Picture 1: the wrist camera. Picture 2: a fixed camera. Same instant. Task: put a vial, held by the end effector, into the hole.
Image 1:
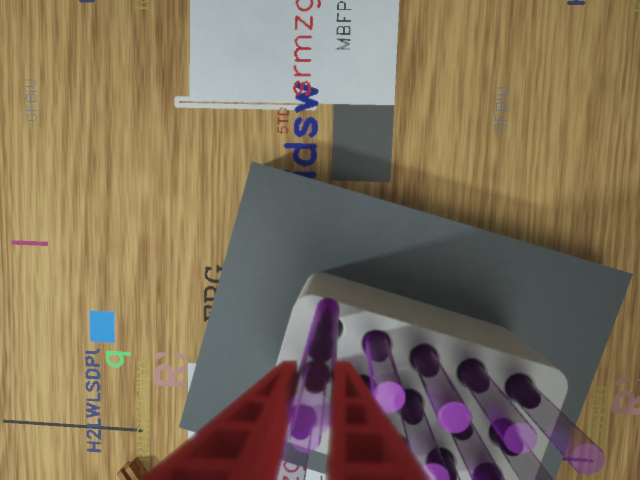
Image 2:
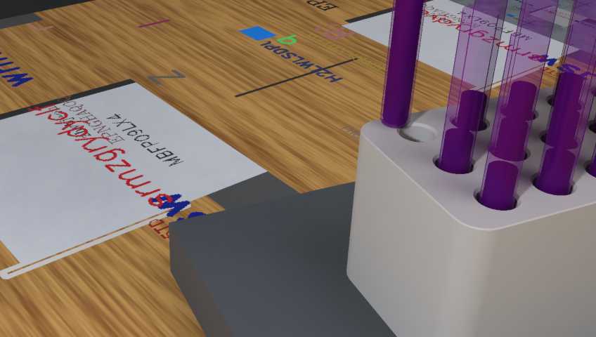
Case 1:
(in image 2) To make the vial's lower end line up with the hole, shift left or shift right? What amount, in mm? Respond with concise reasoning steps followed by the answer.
Tip at (394, 122), hole at (417, 132)
Gap along the axis ≈ 0.1 mm
Pushed straight in, it lands at (394, 122)
Its miss has a component of 23.9 px left
Scale that way ≈ 3.44 px/mm
Offset = 23.9 / 3.44 = 6.9 mm
So: Right, 6.9 mm
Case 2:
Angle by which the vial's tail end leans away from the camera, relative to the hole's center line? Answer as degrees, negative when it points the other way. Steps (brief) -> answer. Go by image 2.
If it were straight, the vial would be seen about 63° from end-on
It's seen about 63° from end-on
Its tail end leans 63 - 63 = 0°
So: 0
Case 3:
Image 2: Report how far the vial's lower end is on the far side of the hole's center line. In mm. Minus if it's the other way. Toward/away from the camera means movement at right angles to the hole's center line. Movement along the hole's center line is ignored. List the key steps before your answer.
Image 2: tip at (394, 122), hole at (417, 132)
Image 1: tip at (327, 308), hole at (330, 329)
Let g be the gap along the axis, d the offset away from image 2's camera, and s the offset to the right in image 2
s ≈ -6.9 mm
In image 2 it looks 2.1 mm out along the axis: 0.89 g + 0.46 d + 0.01 s = 2.1
In image 1 it looks -7.6 mm out along the axis: 0.3 g - 0.67 d + 0.68 s = -7.6
Solving: g = 0.2 mm, d = 4.4 mm
So: +4.4
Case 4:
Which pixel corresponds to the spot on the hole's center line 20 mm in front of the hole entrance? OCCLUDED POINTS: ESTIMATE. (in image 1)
(327, 347)
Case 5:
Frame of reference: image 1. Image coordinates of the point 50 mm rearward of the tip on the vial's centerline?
(319, 357)
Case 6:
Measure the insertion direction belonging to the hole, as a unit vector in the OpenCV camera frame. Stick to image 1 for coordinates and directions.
[0.06, -0.09, 0.99]
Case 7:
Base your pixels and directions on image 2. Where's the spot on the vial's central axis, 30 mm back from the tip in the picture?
(406, 26)
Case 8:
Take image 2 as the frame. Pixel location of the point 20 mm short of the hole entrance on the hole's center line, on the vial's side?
(426, 68)
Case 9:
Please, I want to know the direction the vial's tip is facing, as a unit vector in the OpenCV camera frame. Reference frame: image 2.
[-0.05, 0.86, 0.52]
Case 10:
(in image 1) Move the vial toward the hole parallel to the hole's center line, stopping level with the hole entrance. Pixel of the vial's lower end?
(327, 308)
